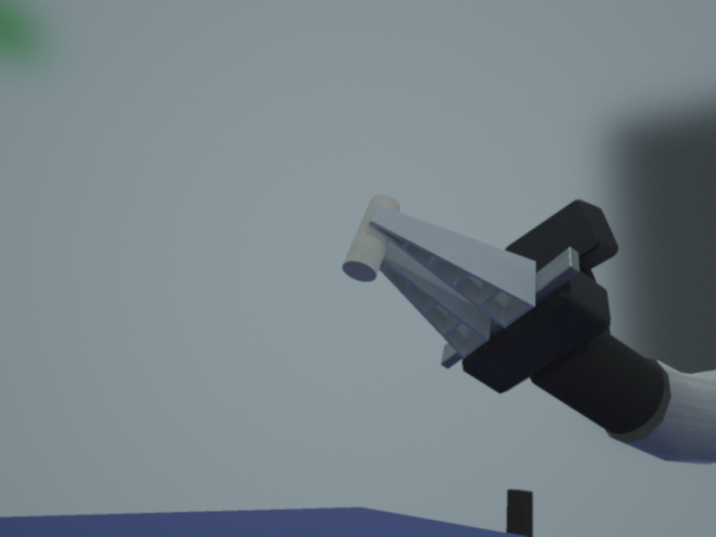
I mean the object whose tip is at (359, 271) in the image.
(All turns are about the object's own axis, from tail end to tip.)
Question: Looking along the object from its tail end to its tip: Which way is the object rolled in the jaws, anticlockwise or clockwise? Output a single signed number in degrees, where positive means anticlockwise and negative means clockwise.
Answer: -18

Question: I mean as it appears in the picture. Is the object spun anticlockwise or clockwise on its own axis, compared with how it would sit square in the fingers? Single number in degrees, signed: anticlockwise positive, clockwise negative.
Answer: +18

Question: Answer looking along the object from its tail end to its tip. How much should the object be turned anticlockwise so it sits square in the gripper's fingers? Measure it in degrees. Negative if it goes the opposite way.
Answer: +18
